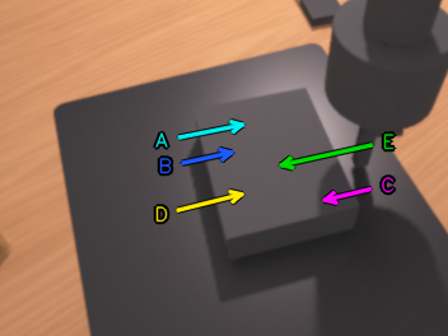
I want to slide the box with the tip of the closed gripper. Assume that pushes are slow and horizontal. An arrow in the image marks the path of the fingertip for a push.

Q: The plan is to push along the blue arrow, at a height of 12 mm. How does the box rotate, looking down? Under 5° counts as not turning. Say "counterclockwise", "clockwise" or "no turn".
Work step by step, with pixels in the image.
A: The push goes from (182, 162) to (231, 152).
In the image, it goes mostly right.
The center of mass is at (270, 166). Projected to the push's height, it's at (270, 171).
The push's line passes above the center of mass.
Pushing right, above the center of mass, turns it clockwise.
Answer: clockwise
